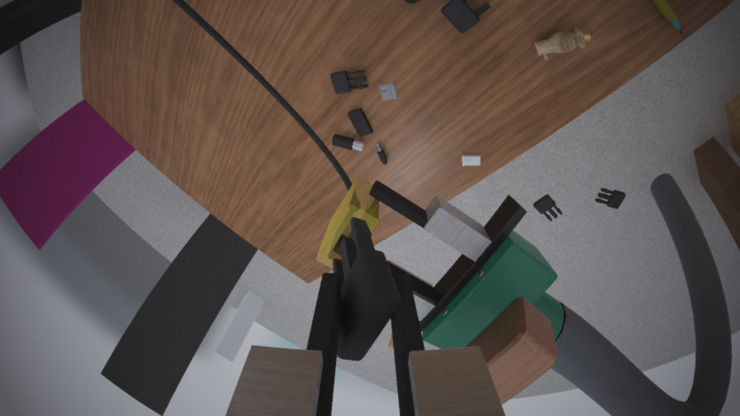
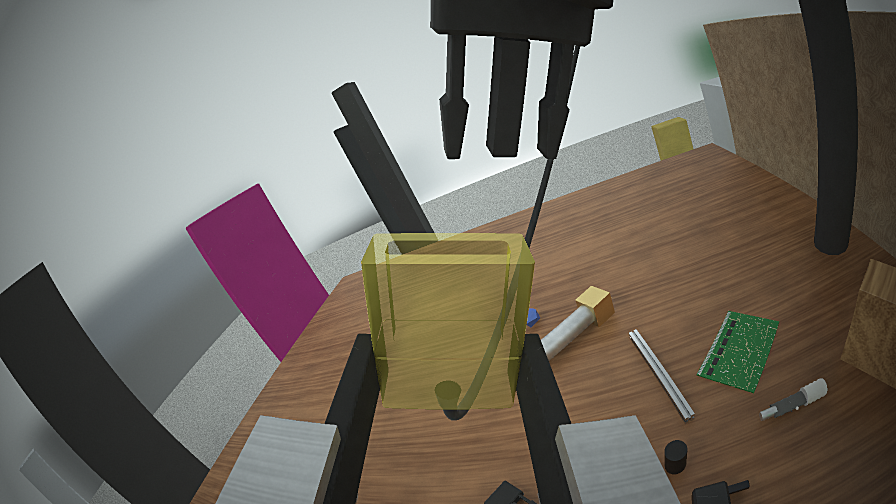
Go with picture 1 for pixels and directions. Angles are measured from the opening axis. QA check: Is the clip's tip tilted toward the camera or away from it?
The tip is tilted 2° toward the camera.
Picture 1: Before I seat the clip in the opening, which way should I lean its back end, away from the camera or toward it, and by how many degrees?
Toward the camera, by 2 degrees.
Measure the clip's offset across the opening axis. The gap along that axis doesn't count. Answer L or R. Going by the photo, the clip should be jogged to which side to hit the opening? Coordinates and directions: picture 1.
L
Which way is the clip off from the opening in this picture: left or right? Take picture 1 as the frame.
right
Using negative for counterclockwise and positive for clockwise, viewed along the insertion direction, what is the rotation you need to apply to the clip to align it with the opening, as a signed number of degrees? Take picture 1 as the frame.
+8°
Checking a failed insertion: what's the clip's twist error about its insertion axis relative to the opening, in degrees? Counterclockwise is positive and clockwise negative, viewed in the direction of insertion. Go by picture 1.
8°
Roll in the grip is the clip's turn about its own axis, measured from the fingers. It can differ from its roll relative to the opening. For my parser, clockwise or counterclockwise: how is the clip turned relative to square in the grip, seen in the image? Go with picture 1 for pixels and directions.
clockwise
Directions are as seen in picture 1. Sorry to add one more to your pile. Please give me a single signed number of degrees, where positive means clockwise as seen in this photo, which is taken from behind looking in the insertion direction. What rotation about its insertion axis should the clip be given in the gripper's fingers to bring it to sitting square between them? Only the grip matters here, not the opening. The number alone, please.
-23
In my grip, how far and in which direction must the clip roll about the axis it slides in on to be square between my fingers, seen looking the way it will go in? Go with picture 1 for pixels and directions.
23° counterclockwise
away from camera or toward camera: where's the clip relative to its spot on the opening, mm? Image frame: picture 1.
toward camera, 11.4 mm
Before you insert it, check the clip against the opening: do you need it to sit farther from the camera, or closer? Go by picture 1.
Farther
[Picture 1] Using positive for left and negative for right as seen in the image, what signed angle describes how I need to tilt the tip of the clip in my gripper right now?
-13°
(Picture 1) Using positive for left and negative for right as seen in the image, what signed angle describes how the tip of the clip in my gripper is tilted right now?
13°
